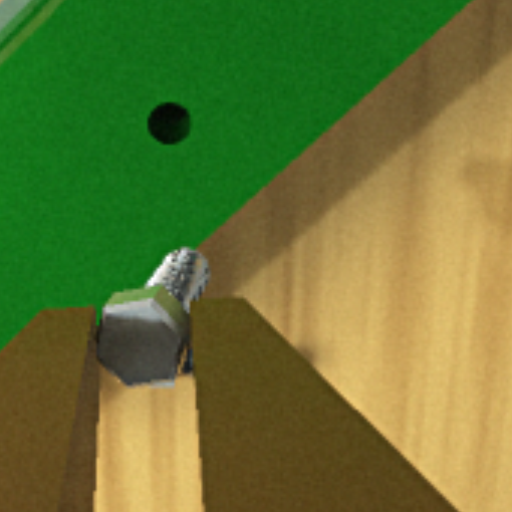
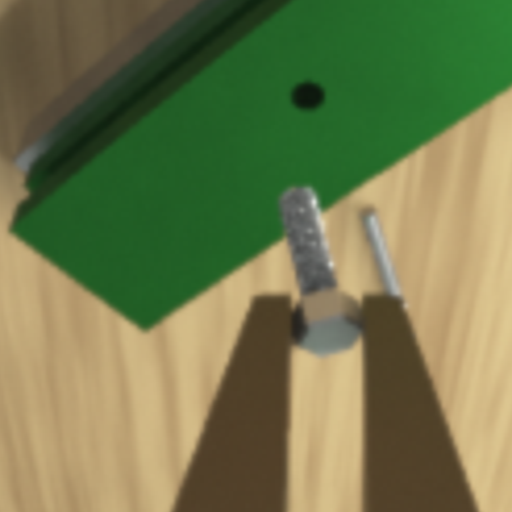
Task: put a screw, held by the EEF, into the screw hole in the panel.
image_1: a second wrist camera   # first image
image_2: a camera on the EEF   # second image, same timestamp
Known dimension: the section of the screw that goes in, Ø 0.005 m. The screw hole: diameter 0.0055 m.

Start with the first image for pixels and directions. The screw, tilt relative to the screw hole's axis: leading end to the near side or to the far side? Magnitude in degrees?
Far side, 10°
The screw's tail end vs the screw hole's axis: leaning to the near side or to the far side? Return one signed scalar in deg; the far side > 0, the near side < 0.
-10
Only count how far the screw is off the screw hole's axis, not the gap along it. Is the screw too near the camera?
No
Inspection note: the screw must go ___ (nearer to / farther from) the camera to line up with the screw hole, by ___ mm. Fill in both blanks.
Nearer to, 4 mm
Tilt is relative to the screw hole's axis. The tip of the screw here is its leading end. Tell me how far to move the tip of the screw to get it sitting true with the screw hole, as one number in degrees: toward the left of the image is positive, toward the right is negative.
12°
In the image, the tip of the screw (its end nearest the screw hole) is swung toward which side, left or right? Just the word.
right
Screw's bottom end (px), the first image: [186, 270]
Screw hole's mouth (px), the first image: [169, 123]
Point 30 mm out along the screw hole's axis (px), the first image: [175, 229]
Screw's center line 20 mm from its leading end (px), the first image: [144, 336]
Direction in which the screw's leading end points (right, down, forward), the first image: [0.19, -0.31, 0.93]
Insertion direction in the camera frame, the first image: [-0.03, -0.47, 0.88]
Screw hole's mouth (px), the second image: [307, 96]
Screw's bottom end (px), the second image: [296, 199]
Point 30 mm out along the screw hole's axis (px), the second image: [303, 217]
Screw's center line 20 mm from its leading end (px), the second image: [326, 321]
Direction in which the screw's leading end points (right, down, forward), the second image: [-0.19, -0.80, 0.57]
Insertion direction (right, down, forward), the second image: [0.01, -0.70, 0.72]
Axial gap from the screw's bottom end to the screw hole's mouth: 31 mm
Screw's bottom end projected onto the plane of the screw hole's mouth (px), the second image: [301, 73]
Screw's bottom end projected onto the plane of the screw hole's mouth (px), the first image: [179, 155]
